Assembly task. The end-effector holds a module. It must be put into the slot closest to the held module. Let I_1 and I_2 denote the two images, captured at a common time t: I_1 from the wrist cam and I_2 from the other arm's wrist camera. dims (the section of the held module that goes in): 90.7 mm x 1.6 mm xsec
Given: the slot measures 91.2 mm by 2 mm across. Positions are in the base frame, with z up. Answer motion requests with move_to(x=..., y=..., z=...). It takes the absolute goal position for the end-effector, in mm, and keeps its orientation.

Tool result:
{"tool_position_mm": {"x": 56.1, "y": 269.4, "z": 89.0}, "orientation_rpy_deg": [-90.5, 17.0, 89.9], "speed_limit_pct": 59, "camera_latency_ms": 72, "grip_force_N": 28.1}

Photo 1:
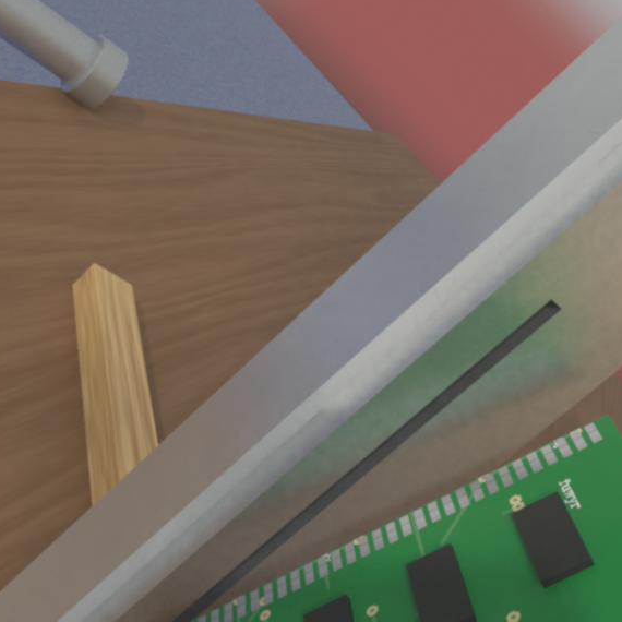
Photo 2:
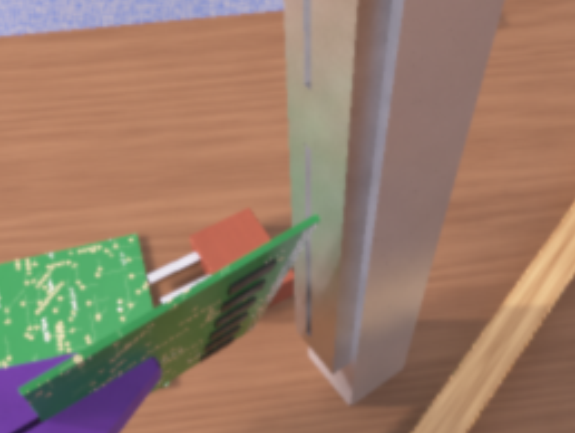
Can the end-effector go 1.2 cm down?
move_to(x=56.1, y=269.4, z=77.0)
